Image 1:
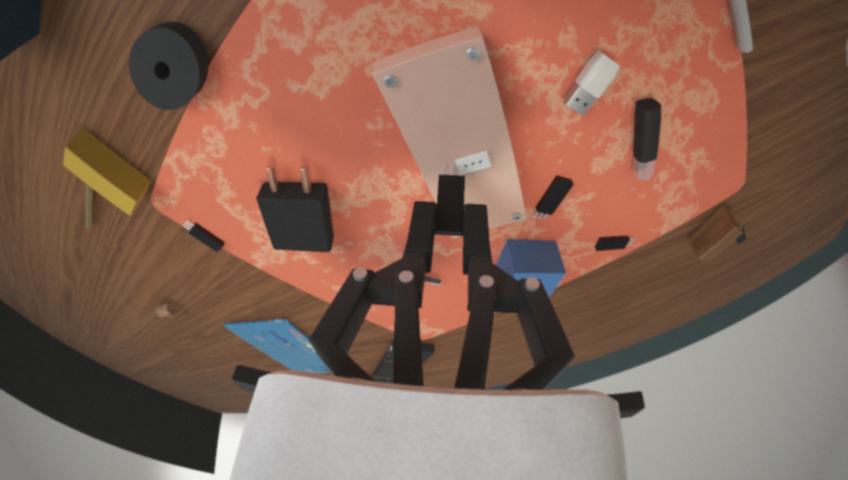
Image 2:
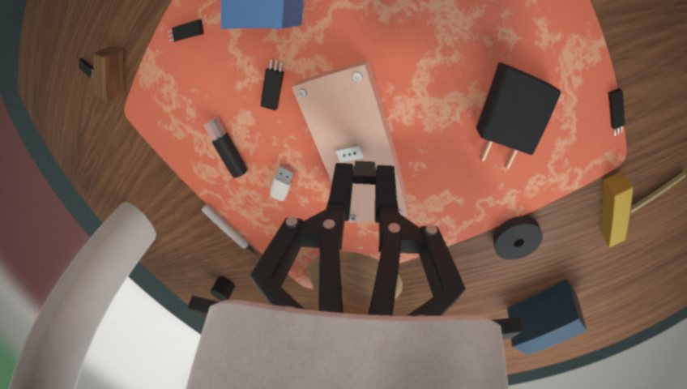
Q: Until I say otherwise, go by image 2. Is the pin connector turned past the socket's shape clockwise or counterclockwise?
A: clockwise

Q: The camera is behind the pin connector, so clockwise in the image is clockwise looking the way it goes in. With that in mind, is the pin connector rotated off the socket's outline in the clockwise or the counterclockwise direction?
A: It's rotated off in the clockwise direction.

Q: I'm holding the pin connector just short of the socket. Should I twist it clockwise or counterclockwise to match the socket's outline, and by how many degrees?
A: Counterclockwise, 18 degrees.

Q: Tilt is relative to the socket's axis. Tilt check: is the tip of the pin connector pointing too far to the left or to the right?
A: left

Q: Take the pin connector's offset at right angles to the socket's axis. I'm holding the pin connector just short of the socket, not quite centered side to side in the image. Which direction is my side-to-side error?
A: Rightward.

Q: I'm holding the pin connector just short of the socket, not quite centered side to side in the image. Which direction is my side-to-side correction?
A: Leftward.

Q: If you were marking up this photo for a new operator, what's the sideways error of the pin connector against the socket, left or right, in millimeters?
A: Right, 10.5 mm

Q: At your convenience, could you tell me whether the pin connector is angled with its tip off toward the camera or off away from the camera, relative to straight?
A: Away

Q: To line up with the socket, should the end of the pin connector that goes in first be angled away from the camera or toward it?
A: toward

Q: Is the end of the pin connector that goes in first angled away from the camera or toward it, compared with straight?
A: away
